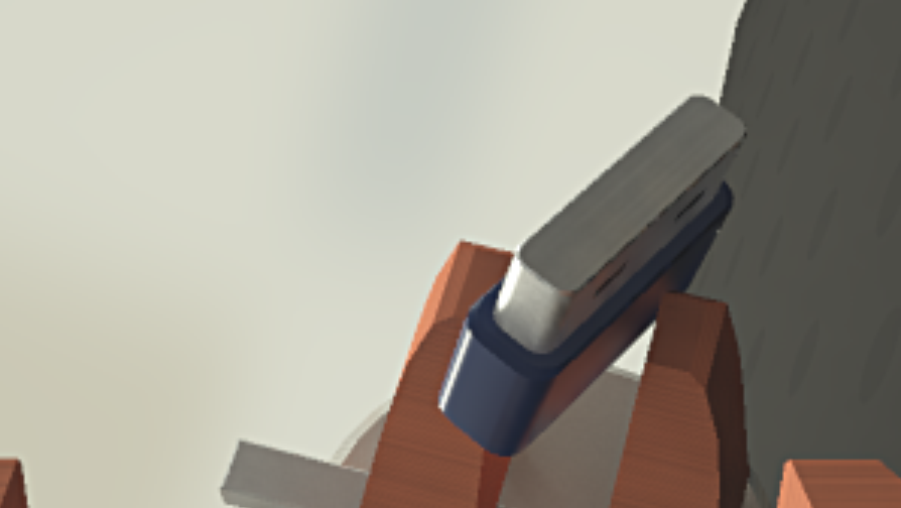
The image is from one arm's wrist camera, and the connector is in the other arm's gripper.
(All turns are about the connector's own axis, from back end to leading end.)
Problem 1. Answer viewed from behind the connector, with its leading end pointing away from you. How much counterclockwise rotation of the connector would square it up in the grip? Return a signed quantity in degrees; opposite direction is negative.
-24

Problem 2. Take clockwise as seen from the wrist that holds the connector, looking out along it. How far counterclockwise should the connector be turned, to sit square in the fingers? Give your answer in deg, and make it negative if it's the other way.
-24

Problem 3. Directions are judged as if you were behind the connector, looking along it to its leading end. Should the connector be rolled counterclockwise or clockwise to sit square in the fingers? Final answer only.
Clockwise

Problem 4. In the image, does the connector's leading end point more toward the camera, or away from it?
Toward

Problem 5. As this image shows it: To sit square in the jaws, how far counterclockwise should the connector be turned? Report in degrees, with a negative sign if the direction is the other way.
24
